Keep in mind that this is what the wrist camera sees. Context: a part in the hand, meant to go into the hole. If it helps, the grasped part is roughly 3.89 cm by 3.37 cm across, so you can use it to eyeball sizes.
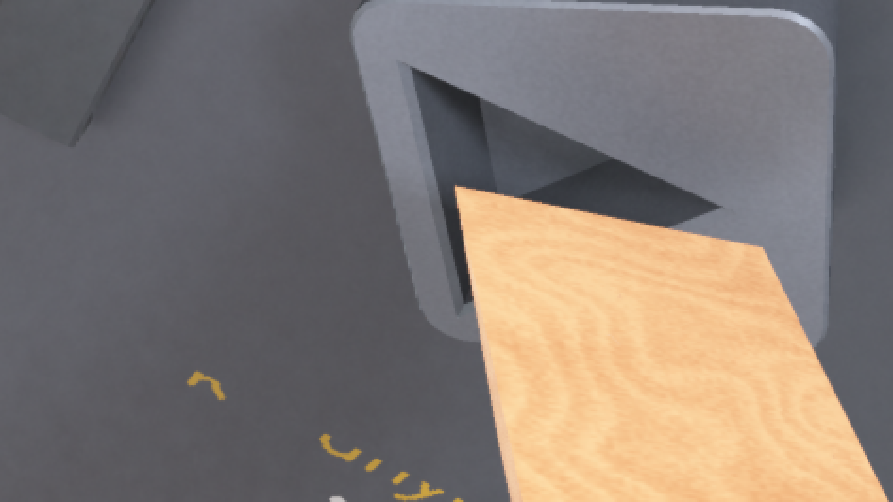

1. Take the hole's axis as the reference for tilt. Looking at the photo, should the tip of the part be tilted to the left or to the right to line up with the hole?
To the right.

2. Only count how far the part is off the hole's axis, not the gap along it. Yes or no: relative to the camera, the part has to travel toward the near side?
No

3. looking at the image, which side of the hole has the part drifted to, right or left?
right

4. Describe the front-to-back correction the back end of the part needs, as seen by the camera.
Leaning away from the camera

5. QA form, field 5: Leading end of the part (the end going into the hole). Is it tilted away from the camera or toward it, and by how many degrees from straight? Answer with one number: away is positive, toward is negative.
11°
